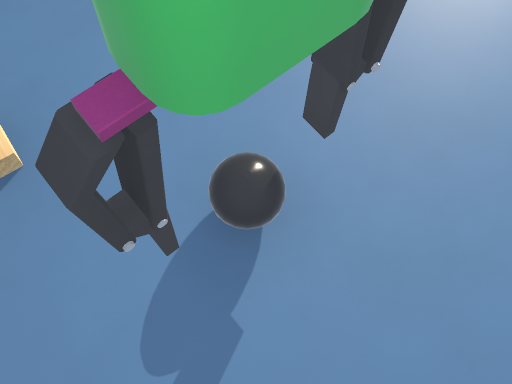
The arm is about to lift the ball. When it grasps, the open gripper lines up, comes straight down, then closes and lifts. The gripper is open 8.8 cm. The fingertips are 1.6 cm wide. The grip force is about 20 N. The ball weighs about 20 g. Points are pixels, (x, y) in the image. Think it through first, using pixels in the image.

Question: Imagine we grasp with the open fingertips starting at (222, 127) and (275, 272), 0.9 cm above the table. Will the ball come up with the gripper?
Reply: Way in: clear.
The fingers overlap it by 3.1 cm from their tips.
Width at the pads: 3.9 cm
Once gripped, the pads press on it head-on.
Weight: about 20 g
Center of mass: (247, 190), 0.1 cm horizontally from the middle of where it's gripped
The pads can hold that.
Answer: Yes
